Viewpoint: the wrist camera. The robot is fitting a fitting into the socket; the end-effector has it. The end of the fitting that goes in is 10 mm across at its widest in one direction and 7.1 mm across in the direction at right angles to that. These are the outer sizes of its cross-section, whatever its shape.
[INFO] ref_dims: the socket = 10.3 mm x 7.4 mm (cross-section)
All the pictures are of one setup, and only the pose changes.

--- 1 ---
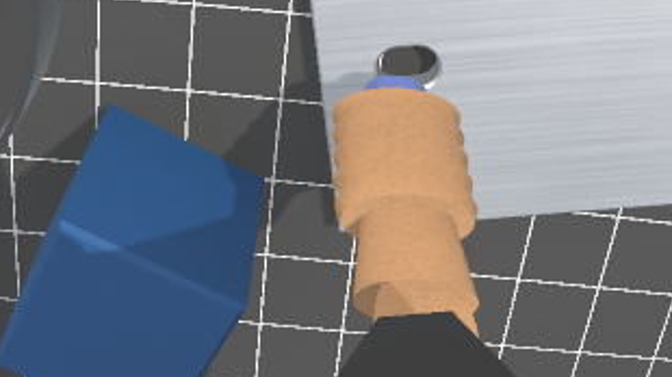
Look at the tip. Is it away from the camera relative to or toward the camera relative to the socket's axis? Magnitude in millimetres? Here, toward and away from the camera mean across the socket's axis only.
0 mm
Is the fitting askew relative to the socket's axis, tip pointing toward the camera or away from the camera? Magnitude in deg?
Toward, 8°
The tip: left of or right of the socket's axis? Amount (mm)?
Left, 3 mm
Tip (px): (394,94)
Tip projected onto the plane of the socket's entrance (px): (392,70)
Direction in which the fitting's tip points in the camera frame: [-0.06, -0.67, 0.74]
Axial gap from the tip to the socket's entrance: 9 mm

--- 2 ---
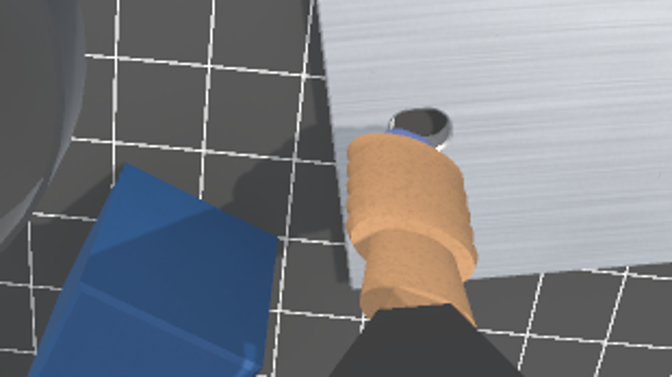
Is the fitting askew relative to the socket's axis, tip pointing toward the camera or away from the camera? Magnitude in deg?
0°
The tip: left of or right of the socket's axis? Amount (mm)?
Left, 3 mm
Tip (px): (404,150)
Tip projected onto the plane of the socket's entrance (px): (403,132)
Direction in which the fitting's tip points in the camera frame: [-0.03, -0.54, 0.84]
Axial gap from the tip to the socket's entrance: 7 mm

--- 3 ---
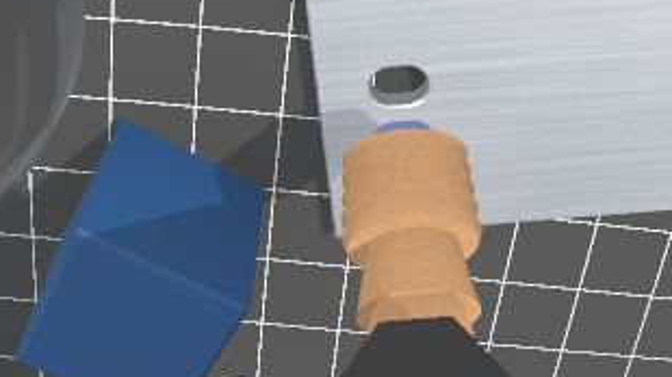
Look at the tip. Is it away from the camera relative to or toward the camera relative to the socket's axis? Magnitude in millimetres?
0 mm
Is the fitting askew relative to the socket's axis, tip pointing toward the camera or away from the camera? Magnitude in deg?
0°
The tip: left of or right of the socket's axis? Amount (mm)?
0 mm
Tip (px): (403,140)
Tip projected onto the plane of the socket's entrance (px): (398,87)
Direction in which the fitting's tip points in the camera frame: [-0.03, -0.57, 0.82]
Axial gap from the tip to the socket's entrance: 21 mm

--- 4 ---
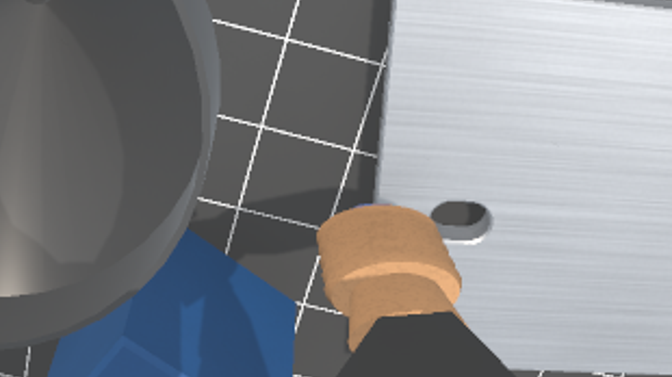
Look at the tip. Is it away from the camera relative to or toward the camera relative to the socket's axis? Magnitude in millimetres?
Toward, 4 mm
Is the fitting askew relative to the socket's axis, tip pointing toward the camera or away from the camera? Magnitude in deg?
Away, 10°
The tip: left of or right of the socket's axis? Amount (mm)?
Left, 14 mm
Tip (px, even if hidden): (373,223)
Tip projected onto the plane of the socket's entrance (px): (373,215)
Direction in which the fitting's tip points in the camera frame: [-0.11, -0.36, 0.93]
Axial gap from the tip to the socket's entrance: 3 mm
